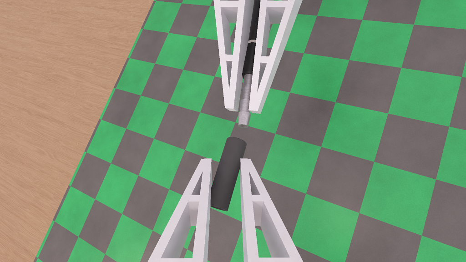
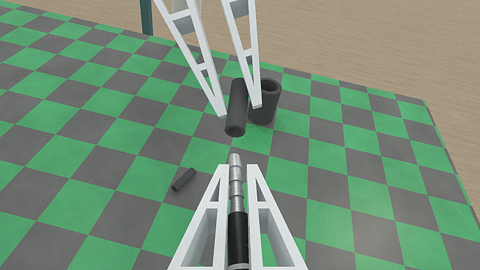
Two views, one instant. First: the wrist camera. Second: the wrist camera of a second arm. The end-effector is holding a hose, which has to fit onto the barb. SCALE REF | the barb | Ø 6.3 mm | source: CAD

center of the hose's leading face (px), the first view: (236, 141)
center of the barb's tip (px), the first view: (243, 126)
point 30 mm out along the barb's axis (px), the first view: (235, 187)
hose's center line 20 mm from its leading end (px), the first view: (224, 182)
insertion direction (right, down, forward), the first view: [0.14, -0.92, 0.36]
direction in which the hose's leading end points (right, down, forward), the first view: [0.28, -0.89, 0.35]
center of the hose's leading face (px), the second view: (234, 131)
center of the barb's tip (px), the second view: (234, 156)
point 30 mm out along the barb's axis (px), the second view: (231, 108)
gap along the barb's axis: 9.8 mm
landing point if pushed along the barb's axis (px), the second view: (236, 149)
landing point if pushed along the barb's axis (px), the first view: (239, 121)
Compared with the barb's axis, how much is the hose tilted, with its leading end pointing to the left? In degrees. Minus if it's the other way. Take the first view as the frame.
-8
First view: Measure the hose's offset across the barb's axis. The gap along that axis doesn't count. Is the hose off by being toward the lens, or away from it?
Toward the lens, 5.3 mm.
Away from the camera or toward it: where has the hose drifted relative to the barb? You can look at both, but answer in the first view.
Toward it
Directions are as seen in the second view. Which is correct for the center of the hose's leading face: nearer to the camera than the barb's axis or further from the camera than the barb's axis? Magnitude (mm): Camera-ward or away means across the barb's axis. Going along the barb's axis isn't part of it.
5.5 mm nearer
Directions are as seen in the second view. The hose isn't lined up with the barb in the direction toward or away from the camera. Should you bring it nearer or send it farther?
Farther
